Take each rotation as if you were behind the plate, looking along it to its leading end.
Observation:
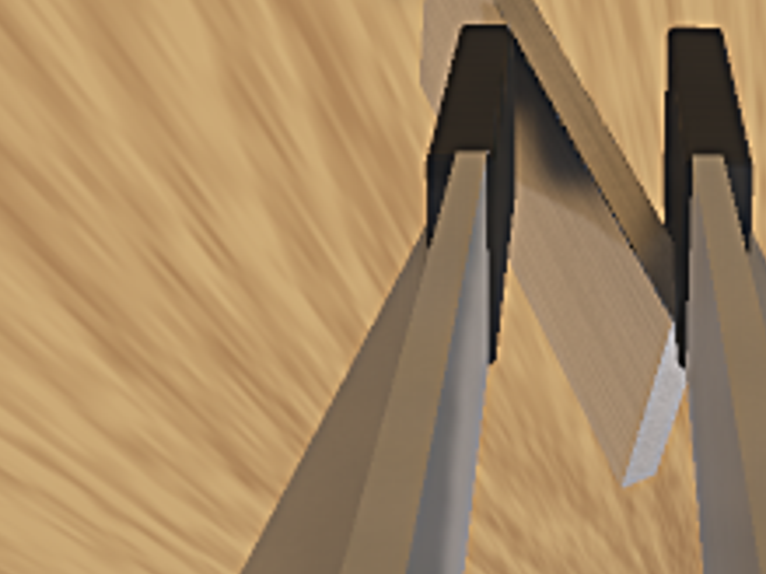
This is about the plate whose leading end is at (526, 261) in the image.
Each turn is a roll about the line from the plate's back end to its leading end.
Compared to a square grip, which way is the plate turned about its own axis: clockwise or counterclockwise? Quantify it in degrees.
Counterclockwise, 26.6 deg
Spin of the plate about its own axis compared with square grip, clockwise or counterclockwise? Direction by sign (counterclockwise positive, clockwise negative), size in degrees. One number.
26.6
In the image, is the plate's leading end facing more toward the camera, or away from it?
Away
